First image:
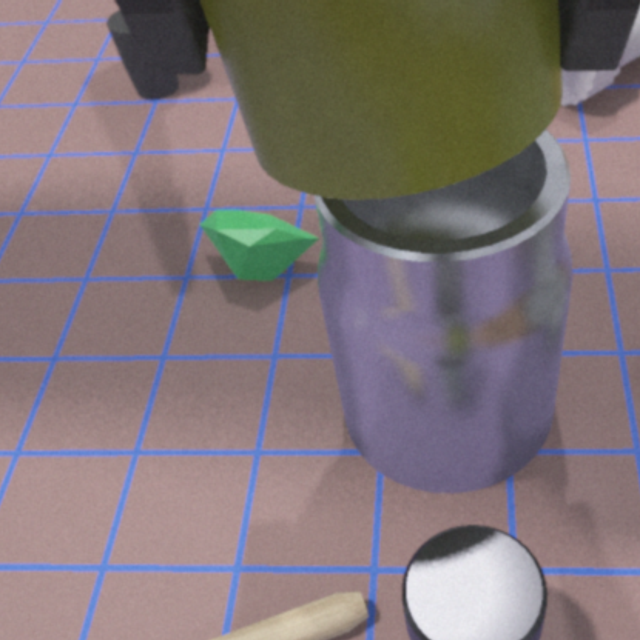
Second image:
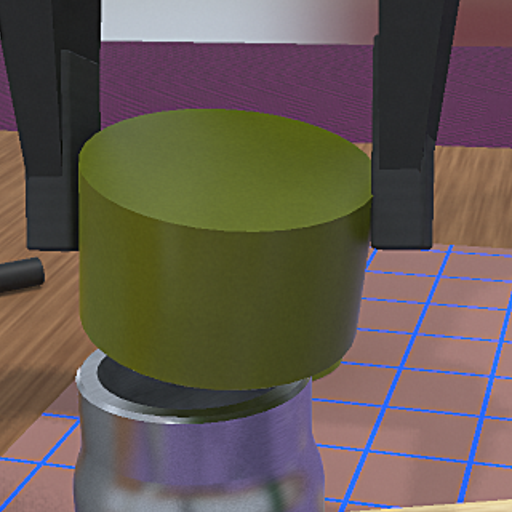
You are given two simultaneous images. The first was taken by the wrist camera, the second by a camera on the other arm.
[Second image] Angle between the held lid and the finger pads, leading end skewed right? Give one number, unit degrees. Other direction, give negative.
-10
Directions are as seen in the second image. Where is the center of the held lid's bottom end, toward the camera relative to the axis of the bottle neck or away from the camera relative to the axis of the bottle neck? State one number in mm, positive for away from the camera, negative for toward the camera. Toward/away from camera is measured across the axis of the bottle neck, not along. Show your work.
The second image: leading end at (218, 314), bottle neck at (193, 366)
The first image: leading end at (405, 111), bottle neck at (440, 168)
Let g be the gap along the axis, d the offset away from the second image's camera, and s the offset to the right in the second image
s ≈ 5.2 mm
In the second image it looks 9.6 mm out along the axis: 0.91 g + 0.41 d = 9.6
In the first image it looks 9.6 mm out along the axis: 0.79 g - 0.58 d - 0.18 s = 9.6
Solving: g = 11.6 mm, d = -2.4 mm
Final answer: -2.4
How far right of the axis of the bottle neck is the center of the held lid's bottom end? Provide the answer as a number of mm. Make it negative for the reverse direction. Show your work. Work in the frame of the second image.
Leading end at (218, 314), bottle neck at (193, 366)
Gap along the axis ≈ 11.6 mm
Pushed straight on, it lands at (220, 370)
Its miss has a component of 26.9 px right
Scale that way ≈ 5.16 px/mm
Offset = 26.9 / 5.16 = 5.2 mm
Final answer: 5.2
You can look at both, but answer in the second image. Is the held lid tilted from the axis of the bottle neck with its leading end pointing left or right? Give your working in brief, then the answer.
Leading end at (218, 314)
30 mm back along its center line: (229, 165)
If it were straight, that would be at (213, 157)
The difference has a component of 15.0 px right
At about 5.68 px/mm, that's 15.0 / 5.68 = 2.6 mm
Its top leans asin(2.6 / 30) = 5° that way, so its leading end points left
Final answer: left
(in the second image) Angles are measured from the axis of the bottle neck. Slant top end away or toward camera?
away
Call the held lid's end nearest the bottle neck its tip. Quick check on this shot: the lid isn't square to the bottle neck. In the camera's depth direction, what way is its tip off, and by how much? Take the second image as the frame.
Away from the camera, 8°
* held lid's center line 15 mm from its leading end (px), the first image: (387, 22)
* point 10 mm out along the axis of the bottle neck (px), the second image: (191, 318)
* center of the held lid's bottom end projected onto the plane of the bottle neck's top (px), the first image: (408, 167)
